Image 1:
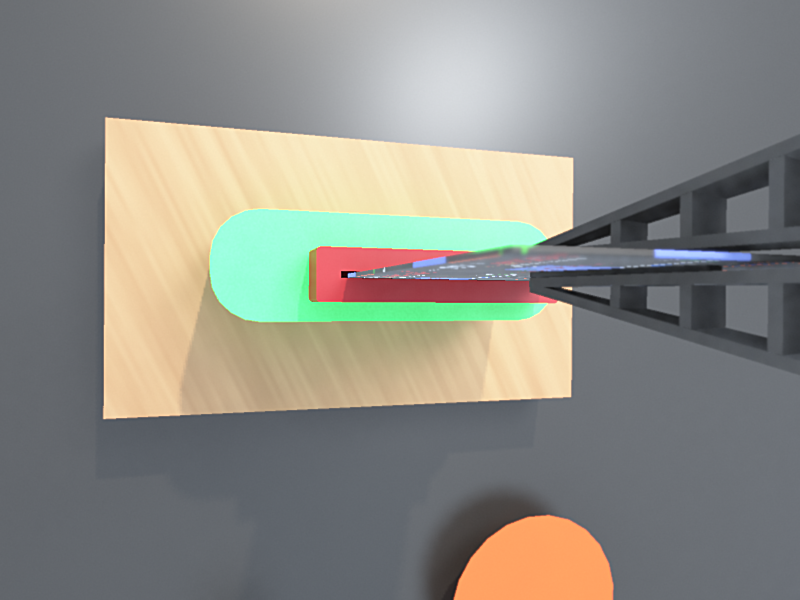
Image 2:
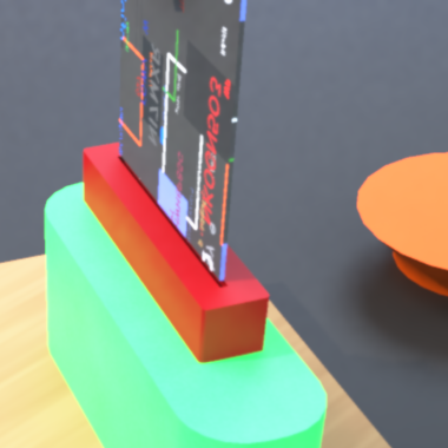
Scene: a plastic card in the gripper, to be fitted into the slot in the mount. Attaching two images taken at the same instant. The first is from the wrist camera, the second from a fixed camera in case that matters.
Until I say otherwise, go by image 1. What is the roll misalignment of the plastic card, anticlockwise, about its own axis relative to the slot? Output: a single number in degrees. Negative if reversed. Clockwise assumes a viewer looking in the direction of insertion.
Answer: 0
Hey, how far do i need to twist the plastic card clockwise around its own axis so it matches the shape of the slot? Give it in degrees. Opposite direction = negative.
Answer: 0
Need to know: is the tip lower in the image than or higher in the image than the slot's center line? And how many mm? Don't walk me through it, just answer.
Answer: Lower, 0.4 mm
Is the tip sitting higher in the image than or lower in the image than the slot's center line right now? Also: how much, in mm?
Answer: Lower, 0.4 mm
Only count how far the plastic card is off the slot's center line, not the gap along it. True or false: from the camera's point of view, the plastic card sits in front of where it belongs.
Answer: False
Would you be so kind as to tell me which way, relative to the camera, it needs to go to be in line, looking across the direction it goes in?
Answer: Toward the camera
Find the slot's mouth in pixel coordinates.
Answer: [444, 276]
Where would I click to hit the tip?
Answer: [449, 277]
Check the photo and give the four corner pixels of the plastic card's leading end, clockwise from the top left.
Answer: [353, 273], [537, 277], [537, 280], [353, 277]
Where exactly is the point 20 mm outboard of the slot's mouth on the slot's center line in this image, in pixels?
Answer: [477, 273]
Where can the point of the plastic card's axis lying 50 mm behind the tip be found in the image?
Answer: [553, 268]
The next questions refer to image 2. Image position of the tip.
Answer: [167, 212]
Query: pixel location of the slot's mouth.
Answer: [168, 216]
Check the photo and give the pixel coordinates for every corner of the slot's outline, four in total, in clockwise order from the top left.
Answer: [118, 157], [125, 156], [226, 284], [218, 286]
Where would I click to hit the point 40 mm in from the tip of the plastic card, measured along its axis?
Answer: [176, 24]
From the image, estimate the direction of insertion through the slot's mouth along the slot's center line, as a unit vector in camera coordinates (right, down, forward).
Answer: [0.02, 0.77, 0.64]
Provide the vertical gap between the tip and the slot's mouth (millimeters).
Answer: 0.2 mm
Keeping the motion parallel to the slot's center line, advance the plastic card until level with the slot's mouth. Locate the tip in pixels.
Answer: [167, 213]
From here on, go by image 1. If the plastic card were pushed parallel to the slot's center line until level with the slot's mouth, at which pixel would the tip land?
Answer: [449, 277]
